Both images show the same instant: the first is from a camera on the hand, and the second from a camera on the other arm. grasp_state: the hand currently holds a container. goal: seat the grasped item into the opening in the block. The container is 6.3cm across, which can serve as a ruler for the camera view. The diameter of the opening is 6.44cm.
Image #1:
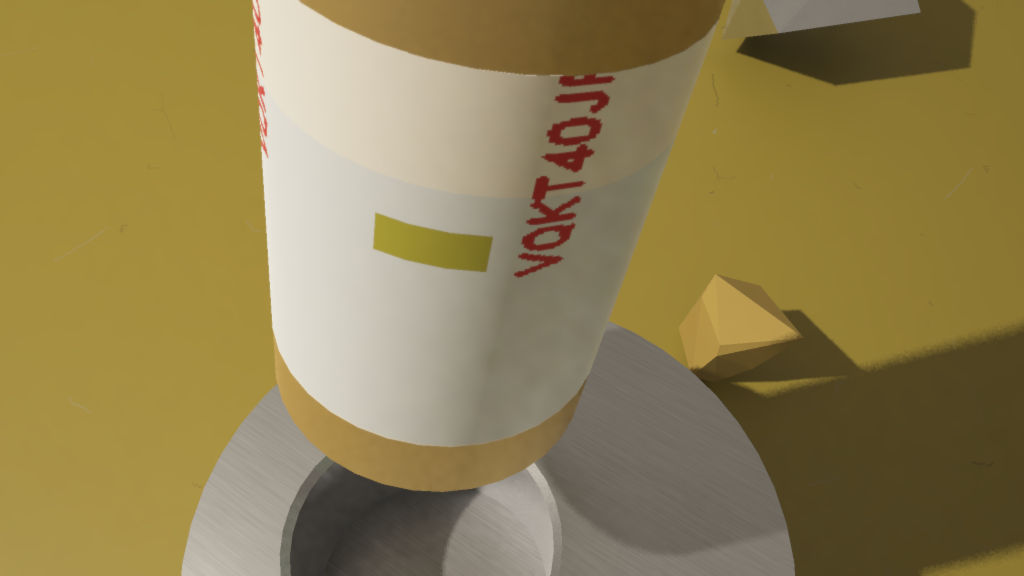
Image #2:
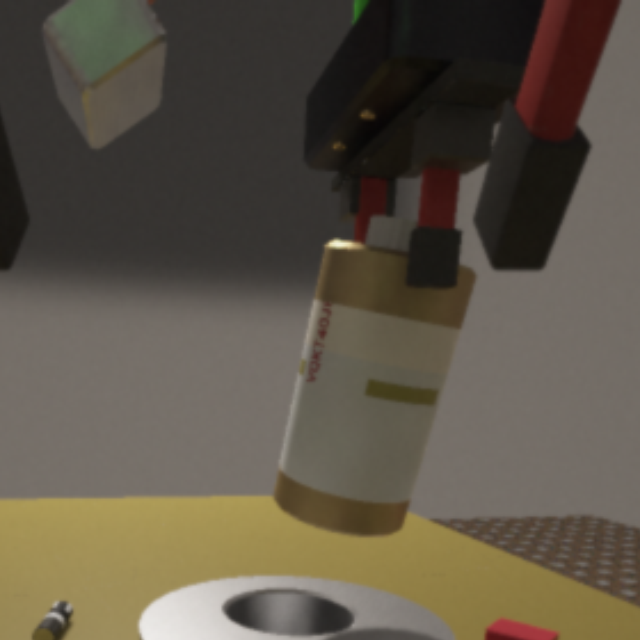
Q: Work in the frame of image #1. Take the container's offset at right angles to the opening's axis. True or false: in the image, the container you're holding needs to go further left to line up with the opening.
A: True

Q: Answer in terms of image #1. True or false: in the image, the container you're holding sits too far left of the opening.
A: False

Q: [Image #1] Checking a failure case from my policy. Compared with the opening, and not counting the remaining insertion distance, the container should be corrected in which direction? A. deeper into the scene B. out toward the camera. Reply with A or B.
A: B

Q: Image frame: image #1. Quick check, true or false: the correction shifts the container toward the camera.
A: True

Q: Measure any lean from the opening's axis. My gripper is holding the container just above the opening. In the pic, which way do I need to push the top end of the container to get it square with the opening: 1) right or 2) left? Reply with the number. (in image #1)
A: 2

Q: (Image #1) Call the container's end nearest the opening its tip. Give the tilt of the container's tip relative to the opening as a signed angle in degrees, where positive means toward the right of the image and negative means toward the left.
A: -10.3°

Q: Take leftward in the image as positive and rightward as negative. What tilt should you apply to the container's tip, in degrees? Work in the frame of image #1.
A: -10.3°

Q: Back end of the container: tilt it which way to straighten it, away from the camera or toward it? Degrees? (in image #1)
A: Toward the camera, 5.1°

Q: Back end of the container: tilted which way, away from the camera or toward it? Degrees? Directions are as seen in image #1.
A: Away from the camera, 5.1°
